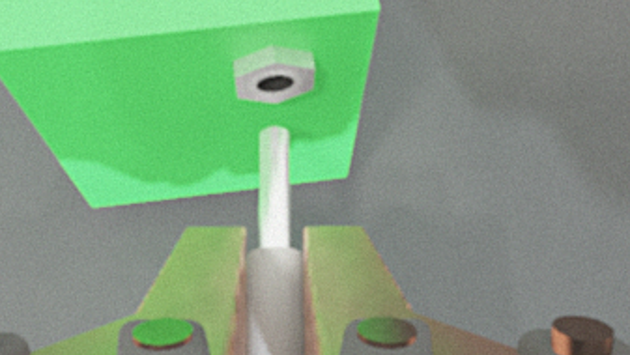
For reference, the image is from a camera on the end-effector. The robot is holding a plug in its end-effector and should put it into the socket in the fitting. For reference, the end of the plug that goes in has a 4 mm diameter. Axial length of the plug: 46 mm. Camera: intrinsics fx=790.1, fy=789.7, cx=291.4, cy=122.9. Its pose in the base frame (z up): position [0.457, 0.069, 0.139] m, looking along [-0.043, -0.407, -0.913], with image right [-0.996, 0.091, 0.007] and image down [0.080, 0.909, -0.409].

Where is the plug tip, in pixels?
(274, 130)

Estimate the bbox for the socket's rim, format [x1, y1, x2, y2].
[256, 74, 294, 92]

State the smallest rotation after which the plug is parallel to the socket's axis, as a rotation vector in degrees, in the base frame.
[-6, 0, 7]

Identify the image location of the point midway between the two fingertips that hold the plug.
(275, 299)

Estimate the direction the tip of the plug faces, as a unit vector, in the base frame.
[-0.08, -0.99, -0.10]

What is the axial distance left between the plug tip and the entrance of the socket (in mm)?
1.4 mm

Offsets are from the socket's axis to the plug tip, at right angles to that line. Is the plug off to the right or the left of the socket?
It's off to the left.

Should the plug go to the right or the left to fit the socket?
It should go to the right.

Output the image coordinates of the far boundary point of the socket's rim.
(276, 92)

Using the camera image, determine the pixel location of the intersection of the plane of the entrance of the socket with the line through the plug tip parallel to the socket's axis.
(273, 121)

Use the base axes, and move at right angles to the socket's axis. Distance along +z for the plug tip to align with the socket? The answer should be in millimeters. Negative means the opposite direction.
11.3

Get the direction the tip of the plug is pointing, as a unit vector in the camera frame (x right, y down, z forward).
[-0.01, -0.86, 0.50]

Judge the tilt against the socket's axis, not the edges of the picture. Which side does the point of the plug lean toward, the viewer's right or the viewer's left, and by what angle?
The viewer's right, 6°

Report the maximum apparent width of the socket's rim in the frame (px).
38 px

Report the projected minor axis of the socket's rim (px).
17 px

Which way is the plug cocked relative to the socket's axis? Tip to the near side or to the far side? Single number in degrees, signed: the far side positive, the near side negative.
6

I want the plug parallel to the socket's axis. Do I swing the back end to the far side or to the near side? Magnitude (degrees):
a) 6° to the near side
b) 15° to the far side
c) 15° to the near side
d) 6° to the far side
d

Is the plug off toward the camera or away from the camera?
away from the camera

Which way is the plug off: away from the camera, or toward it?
away

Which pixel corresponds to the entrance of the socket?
(275, 83)

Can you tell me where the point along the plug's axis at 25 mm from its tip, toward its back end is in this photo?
(275, 312)

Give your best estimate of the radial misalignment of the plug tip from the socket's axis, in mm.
11.4 mm
